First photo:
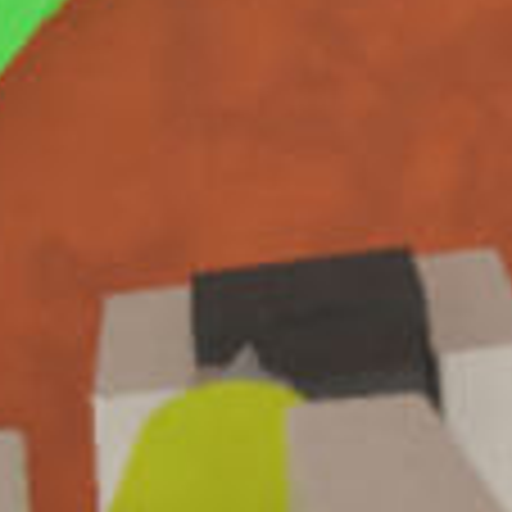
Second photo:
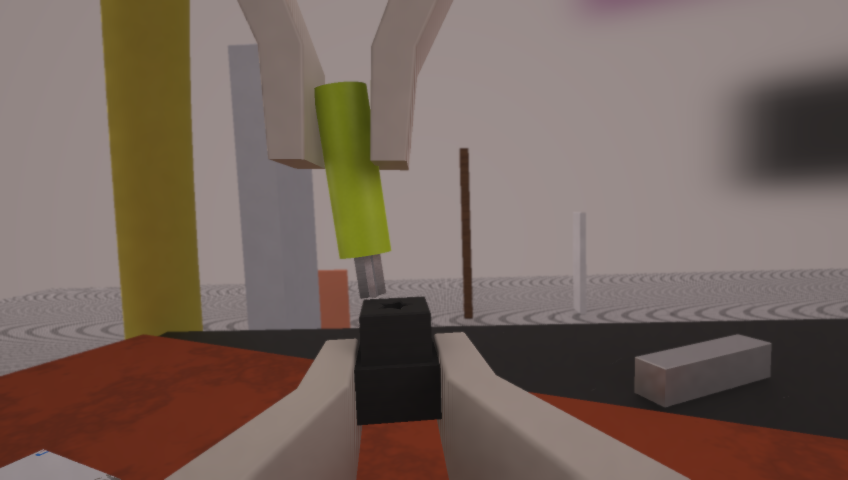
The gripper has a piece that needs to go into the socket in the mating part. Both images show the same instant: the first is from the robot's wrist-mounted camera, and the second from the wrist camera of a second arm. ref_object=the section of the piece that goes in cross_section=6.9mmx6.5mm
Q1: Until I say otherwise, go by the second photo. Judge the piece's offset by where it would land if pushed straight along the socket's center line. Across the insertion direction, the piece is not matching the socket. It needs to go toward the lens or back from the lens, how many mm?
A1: Toward the lens, 8.0 mm.

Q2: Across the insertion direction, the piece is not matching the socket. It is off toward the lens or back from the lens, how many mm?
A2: Back from the lens, 8.0 mm.

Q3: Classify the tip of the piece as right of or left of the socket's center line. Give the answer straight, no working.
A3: left

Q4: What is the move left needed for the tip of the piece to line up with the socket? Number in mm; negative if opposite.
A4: -5.3

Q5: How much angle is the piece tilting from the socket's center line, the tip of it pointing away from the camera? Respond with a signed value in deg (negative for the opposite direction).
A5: -2

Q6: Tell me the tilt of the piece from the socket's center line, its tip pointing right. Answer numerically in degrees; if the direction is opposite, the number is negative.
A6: 6

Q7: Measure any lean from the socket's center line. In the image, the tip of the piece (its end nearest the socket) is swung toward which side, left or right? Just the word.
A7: right
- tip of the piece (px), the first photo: (242, 388)
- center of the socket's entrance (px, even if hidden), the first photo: (330, 476)
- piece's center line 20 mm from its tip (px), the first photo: (214, 501)
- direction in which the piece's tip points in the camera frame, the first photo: [0.04, -0.16, 0.99]
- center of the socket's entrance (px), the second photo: (394, 305)
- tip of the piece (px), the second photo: (372, 295)
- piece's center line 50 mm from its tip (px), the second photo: (340, 93)
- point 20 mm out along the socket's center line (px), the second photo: (390, 219)
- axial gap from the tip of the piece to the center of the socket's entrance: 0.7 mm
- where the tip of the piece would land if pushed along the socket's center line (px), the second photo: (372, 298)
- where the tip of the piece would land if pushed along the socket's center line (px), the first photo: (242, 384)
